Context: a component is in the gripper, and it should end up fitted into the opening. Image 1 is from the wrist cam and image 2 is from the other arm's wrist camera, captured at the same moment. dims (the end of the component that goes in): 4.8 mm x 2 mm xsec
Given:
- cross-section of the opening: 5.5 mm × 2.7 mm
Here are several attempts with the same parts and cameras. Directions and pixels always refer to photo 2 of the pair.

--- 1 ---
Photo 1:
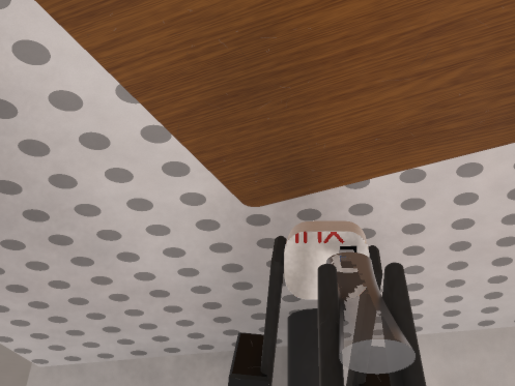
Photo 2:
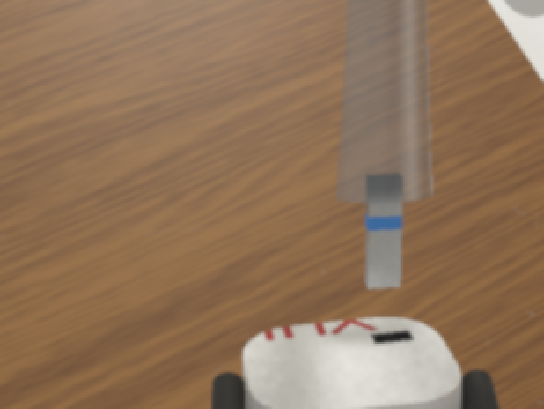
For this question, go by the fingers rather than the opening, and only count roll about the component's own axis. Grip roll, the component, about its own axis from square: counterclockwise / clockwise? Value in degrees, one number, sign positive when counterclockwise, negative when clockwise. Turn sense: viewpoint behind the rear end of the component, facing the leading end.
0.0
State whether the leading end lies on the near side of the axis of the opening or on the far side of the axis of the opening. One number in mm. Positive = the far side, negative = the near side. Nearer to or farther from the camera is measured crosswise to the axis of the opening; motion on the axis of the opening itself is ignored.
1.0
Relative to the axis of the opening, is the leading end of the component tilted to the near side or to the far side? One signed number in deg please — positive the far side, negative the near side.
-3.3
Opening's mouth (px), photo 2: x=392, y=337
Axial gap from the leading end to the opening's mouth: 7.7 mm

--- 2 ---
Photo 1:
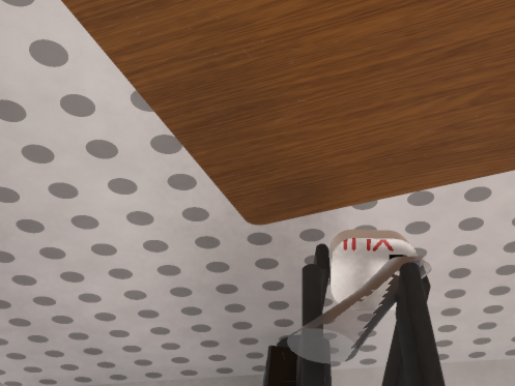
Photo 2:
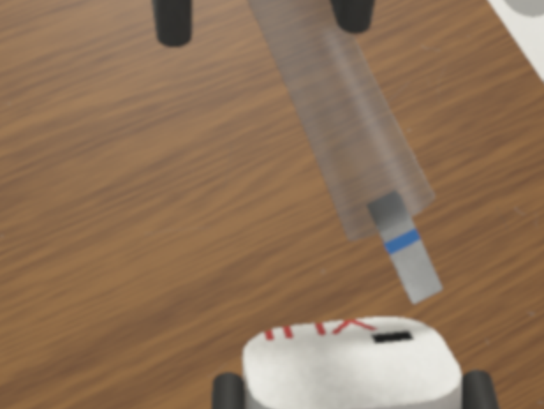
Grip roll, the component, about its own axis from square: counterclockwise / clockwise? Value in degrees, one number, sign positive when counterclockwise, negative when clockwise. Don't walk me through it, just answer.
-0.3
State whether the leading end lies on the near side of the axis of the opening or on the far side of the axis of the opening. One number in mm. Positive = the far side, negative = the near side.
3.0
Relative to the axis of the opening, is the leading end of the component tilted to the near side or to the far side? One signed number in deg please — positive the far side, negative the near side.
5.2
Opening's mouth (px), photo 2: x=392, y=337
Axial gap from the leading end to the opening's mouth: 5.5 mm

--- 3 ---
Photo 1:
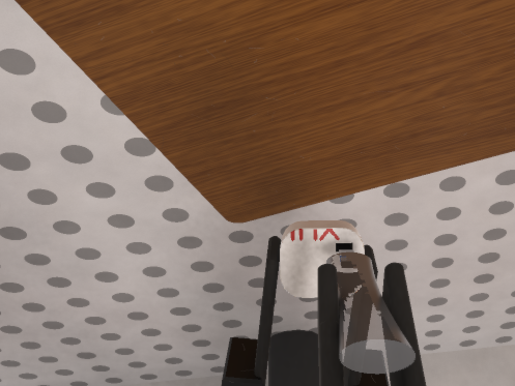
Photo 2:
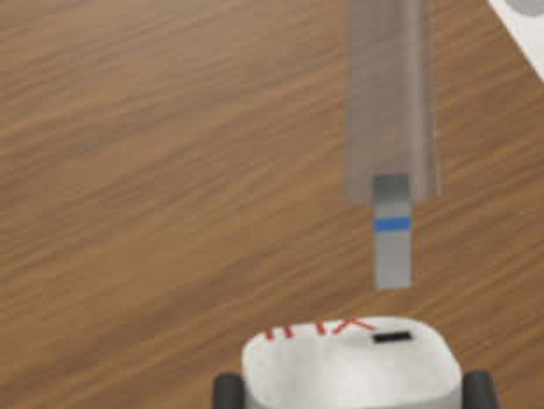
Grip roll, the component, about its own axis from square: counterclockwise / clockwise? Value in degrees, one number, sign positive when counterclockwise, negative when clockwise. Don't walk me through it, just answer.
0.0
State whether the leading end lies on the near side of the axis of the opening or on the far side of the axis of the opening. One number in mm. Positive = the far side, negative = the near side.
0.0
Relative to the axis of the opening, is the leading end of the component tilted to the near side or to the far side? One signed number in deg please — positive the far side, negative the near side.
-0.1
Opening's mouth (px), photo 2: x=392, y=337
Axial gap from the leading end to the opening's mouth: 8.2 mm

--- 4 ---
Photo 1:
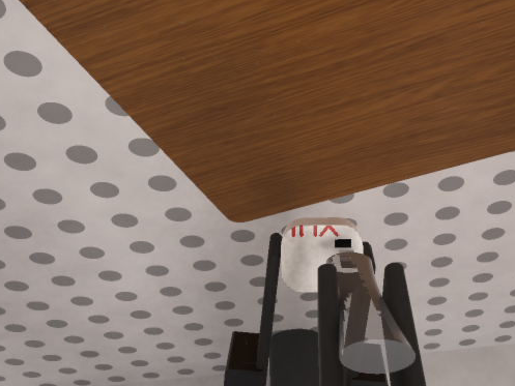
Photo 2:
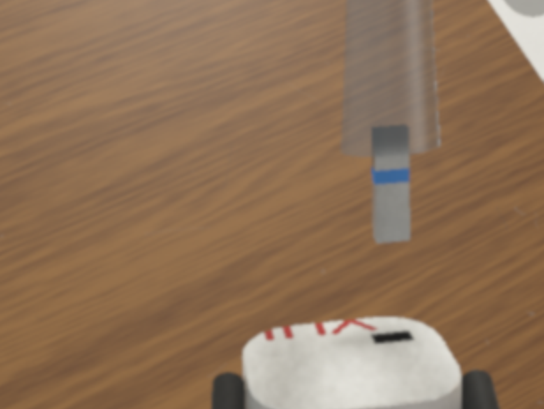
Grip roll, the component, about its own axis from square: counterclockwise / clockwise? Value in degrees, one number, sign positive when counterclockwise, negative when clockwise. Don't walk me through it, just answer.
0.0
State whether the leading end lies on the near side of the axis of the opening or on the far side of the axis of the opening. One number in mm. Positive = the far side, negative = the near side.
0.0
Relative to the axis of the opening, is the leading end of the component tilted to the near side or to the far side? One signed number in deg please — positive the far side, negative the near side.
0.0
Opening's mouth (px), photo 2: x=392, y=337
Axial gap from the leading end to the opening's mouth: 15.3 mm
